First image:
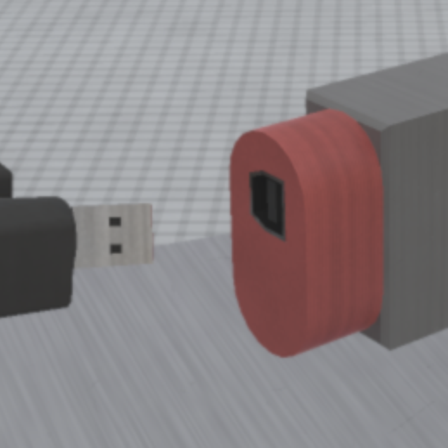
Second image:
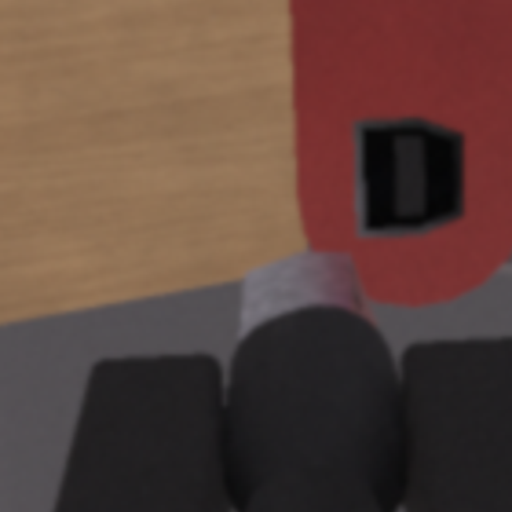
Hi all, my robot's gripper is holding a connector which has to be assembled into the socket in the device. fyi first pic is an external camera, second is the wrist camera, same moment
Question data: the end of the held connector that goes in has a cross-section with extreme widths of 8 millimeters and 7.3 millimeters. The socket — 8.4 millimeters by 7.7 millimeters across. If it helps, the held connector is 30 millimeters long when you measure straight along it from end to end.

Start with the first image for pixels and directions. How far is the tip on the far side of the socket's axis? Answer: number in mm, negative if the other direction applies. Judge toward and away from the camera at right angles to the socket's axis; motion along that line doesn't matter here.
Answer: -8

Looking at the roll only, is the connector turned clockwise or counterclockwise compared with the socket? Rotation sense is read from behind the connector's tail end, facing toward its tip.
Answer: Counterclockwise

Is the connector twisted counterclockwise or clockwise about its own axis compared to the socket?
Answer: Counterclockwise

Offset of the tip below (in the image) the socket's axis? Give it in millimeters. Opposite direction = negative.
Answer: -1

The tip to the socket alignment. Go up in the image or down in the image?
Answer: Down

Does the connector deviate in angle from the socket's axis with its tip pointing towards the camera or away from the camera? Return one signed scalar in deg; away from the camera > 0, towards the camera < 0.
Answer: 2

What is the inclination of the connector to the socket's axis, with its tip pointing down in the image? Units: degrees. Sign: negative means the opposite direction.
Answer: 12

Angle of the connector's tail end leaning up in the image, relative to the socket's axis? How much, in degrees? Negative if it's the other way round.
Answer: 12
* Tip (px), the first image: (140, 232)
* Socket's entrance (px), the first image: (267, 202)
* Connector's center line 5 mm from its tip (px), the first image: (107, 234)
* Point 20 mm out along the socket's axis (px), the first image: (151, 237)
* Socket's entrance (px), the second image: (409, 177)
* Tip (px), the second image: (313, 302)
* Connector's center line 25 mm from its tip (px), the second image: (314, 479)
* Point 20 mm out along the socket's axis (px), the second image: (405, 220)
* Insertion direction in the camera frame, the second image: [0.14, -0.37, 0.92]
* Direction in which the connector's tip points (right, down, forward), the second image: [0.06, -0.55, 0.83]
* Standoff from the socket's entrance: 25 mm
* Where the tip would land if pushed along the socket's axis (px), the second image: (334, 236)
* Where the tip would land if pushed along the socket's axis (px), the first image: (292, 186)

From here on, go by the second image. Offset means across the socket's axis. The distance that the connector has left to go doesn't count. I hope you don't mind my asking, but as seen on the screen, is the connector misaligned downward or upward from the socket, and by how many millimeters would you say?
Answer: Downward, 5 mm

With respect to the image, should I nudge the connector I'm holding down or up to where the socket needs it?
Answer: up
